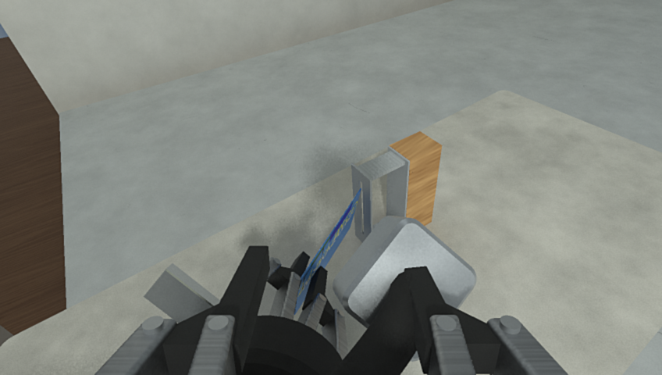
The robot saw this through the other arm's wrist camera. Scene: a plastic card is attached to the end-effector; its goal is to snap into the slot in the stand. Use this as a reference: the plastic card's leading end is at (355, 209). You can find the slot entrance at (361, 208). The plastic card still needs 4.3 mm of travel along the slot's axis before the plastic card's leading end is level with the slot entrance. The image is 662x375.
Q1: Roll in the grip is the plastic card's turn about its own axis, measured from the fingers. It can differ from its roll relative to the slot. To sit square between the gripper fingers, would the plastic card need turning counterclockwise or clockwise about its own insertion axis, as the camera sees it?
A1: Clockwise
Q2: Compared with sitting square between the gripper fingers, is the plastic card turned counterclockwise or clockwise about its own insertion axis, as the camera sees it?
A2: Counterclockwise
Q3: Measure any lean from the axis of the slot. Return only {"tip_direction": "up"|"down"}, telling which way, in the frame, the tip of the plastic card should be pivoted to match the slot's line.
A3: {"tip_direction": "down"}
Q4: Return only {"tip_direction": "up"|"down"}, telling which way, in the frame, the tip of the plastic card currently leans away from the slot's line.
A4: {"tip_direction": "up"}
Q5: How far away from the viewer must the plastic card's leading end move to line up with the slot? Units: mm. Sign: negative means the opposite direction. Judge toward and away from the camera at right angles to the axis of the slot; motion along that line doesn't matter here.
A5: -1.5
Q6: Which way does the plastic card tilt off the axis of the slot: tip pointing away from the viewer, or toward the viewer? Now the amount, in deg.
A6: Away, 16.7°
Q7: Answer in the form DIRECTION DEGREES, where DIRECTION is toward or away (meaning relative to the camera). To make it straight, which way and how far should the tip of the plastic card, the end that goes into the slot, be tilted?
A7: toward 16.7
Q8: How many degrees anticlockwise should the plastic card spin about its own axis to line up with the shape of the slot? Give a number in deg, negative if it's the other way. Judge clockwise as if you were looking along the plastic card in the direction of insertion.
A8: 15.6
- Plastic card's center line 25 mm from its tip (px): (340, 232)
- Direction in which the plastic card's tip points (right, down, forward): [0.47, -0.65, 0.60]
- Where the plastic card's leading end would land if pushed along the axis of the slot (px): (359, 206)
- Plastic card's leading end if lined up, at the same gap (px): (357, 211)
